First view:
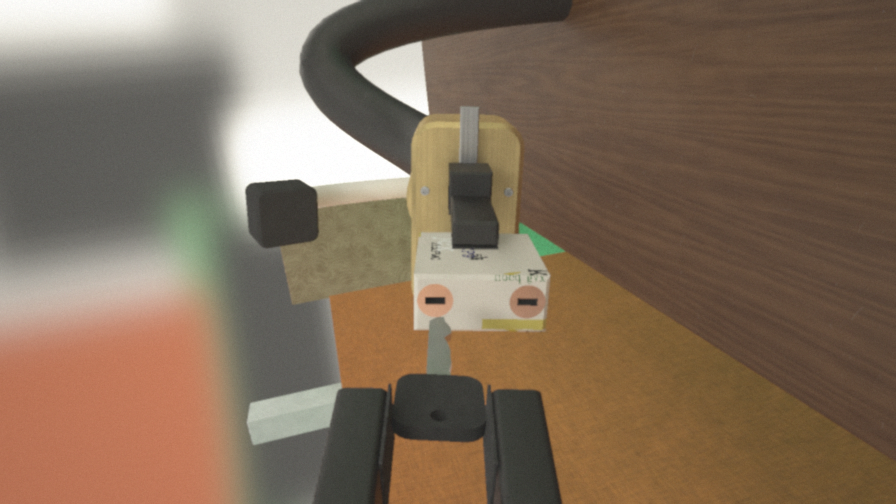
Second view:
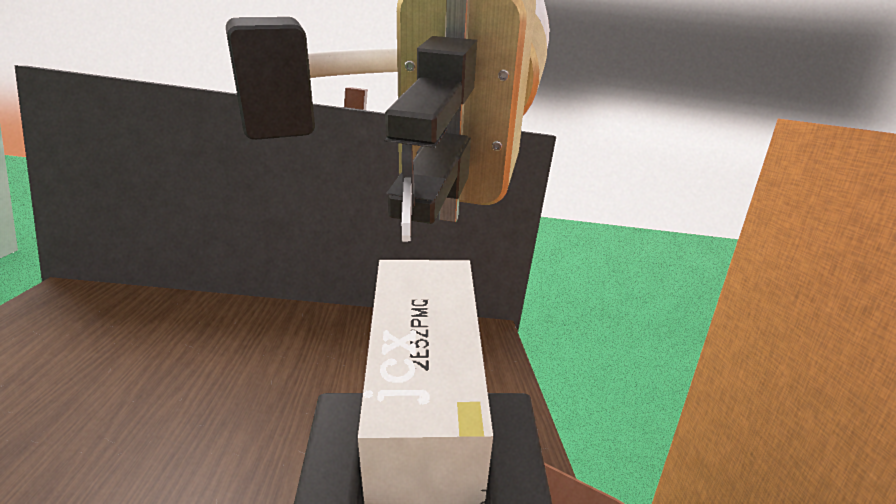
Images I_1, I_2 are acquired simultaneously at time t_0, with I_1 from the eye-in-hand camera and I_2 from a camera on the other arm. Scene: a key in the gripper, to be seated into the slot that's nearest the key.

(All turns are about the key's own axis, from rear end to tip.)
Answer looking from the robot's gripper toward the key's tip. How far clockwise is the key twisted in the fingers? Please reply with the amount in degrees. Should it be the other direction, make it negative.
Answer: 3
